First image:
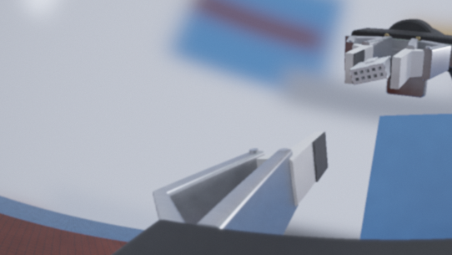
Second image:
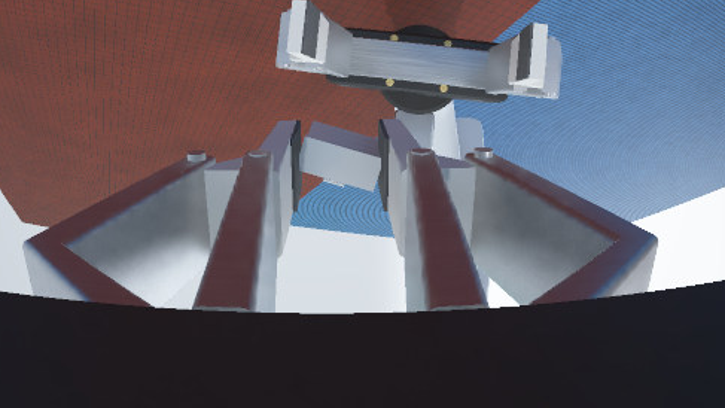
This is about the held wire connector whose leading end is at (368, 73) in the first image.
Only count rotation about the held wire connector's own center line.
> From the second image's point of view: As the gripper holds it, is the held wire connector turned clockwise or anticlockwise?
Clockwise

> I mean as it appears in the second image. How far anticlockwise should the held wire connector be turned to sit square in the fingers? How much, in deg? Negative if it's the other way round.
16.7

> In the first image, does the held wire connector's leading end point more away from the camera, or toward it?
Toward

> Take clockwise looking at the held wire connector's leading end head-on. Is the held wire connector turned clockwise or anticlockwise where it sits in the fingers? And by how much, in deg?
16.7° anticlockwise

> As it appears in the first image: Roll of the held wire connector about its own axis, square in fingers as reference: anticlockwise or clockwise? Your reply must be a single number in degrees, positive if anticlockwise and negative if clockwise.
16.7
